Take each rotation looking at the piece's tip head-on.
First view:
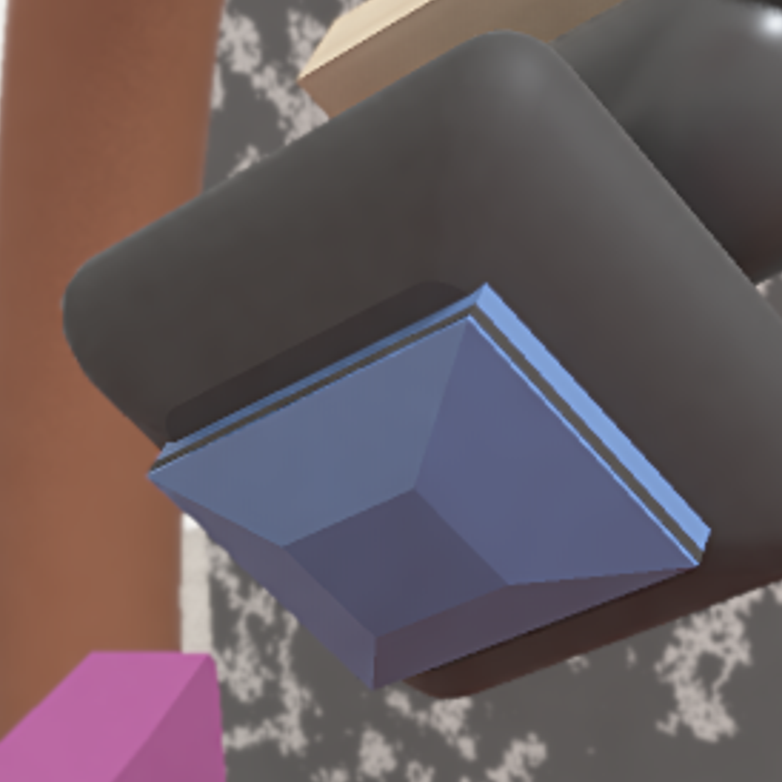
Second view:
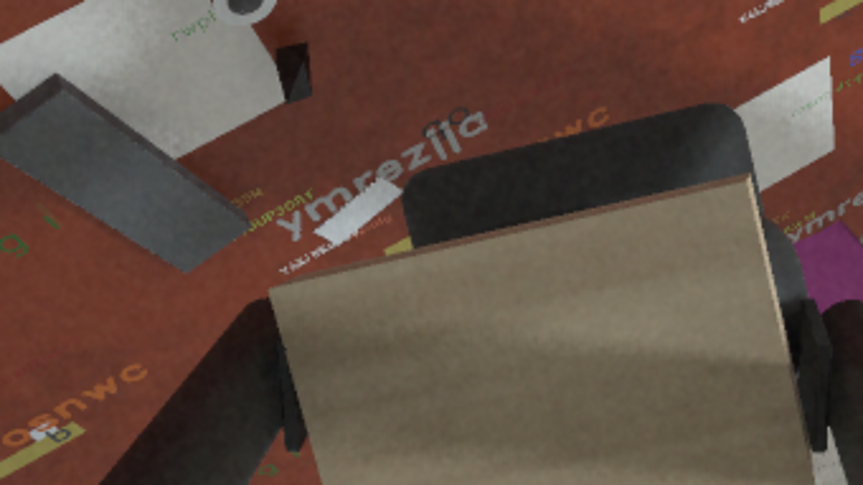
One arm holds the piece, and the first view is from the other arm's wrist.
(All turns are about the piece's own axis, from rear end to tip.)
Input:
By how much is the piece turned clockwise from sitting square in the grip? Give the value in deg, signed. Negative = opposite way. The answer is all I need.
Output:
14
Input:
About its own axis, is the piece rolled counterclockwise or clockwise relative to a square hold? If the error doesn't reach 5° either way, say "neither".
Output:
clockwise
